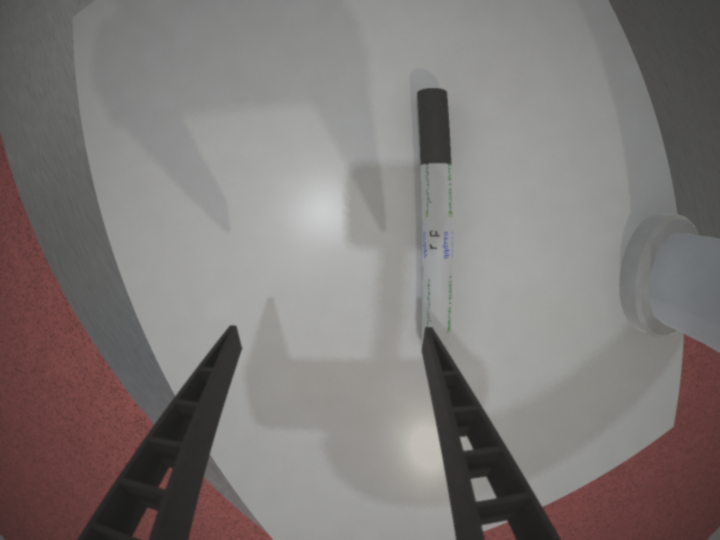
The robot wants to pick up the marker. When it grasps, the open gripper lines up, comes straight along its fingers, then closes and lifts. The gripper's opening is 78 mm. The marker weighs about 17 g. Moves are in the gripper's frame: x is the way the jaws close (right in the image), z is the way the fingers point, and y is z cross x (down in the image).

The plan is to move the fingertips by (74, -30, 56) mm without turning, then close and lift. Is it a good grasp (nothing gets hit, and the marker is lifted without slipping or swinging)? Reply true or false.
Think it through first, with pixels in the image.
Open fingertips: (403, 222) and (538, 226)
Their height above the table: 8 mm
Way in: clear.
The fingers overlap it by 11 mm from their tips.
Width at the pads: 15 mm
Once gripped, the pads press on it head-on.
Weight: about 17 g
Center of mass: (437, 222)
The pads can hold that.
Answer: true

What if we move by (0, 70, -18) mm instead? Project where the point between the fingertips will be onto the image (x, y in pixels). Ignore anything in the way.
(334, 461)

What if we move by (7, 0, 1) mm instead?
(345, 338)

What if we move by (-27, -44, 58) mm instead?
(281, 194)

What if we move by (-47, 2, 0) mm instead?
(224, 339)

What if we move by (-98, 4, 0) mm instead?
(132, 335)

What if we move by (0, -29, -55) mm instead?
(312, 398)

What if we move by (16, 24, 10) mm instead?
(365, 363)

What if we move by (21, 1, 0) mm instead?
(379, 341)
